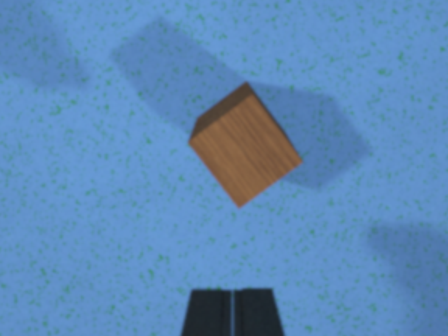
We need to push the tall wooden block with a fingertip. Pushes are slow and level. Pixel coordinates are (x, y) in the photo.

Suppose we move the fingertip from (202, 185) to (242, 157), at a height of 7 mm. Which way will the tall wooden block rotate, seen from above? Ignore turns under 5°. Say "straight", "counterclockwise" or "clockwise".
counterclockwise

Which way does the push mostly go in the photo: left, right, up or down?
right
